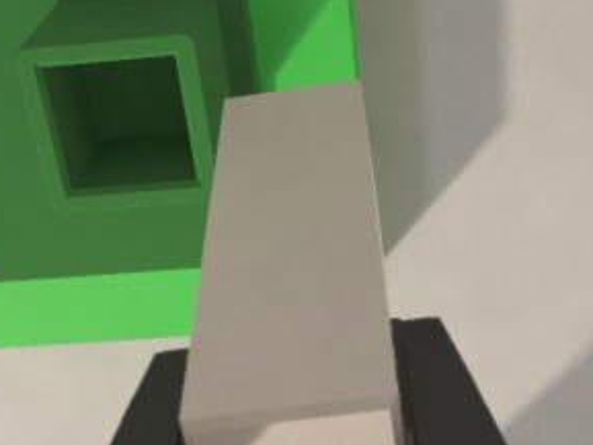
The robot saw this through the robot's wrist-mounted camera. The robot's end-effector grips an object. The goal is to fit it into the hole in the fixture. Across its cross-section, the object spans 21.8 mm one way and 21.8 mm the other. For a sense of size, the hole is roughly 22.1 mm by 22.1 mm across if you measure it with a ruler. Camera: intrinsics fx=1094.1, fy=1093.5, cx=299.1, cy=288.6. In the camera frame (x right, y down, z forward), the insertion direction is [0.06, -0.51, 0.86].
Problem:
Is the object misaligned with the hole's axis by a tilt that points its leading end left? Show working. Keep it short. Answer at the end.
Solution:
Leading end at [302, 147]
50 mm back along its center line: [303, 322]
If it were straight, that would be at [281, 308]
The difference has a component of 25.9 px right
At about 7.86 px/mm, that's 25.9 / 7.86 = 3.3 mm
Its rear end leans asin(3.3 / 50) = 4° that way, so its leading end points left
Final answer: Yes

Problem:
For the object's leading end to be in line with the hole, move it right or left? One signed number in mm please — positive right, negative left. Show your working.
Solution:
Leading end at [302, 147], hole at [120, 127]
Gap along the axis ≈ 1.1 mm
Pushed straight in, it lands at [303, 145]
Its miss has a component of 179.8 px right
Scale that way ≈ 6.07 px/mm
Offset = 179.8 / 6.07 = 29.6 mm
Final answer: -29.6

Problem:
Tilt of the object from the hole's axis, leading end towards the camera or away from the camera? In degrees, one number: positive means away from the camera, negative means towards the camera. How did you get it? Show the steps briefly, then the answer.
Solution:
If it were straight, the object would be seen about 24° from end-on
It's seen about 26° from end-on
Its rear end leans 26 - 24 = 2° away from the camera, so its leading end points towards the camera
Final answer: -2

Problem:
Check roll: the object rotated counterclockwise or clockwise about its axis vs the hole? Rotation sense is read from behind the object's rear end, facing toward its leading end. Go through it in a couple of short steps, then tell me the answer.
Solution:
Across its leading end, its midline runs from [243, 156] to [362, 139]
Matched to the hole, that would run from [243, 154] to [362, 141]
So it's rolled about 2° counterclockwise
Final answer: Counterclockwise

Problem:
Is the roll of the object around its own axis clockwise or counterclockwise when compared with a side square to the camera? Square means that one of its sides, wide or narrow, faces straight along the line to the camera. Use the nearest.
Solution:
Counterclockwise
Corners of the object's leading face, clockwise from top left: [232, 101], [354, 83], [369, 192], [254, 208]
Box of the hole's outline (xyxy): [40, 56, 196, 192]
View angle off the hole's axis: 26 deg
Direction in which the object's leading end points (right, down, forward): [0.00, -0.55, 0.84]
